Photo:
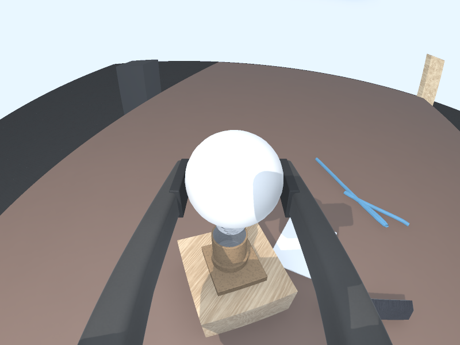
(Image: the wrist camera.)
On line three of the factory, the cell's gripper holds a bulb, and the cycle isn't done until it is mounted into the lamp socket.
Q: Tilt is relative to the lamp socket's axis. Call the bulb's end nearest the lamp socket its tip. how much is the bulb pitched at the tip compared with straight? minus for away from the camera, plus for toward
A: -19°
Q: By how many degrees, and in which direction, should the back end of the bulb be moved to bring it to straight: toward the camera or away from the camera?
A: 19°, away from the camera
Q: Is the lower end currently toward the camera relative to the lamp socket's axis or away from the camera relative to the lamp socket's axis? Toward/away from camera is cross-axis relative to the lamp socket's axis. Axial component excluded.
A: away
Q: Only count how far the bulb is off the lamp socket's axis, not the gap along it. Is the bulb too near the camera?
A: No
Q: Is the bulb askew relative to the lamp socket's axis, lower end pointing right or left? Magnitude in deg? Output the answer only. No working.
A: left, 2 deg
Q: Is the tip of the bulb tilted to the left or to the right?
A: The tip is tilted to the left.
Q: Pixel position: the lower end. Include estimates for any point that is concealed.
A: (230, 220)
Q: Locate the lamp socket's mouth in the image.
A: (229, 233)
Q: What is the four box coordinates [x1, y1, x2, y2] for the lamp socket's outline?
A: [212, 221, 246, 247]
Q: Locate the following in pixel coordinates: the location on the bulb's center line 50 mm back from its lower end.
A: (233, 187)
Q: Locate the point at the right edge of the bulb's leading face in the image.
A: (245, 220)
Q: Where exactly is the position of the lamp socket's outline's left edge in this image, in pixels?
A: (212, 233)
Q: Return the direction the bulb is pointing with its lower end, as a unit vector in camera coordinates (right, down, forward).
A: [-0.04, 0.57, 0.82]
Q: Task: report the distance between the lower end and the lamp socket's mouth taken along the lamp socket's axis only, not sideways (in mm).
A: 10.9 mm
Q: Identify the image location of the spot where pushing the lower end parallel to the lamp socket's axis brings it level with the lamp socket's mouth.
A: (230, 229)
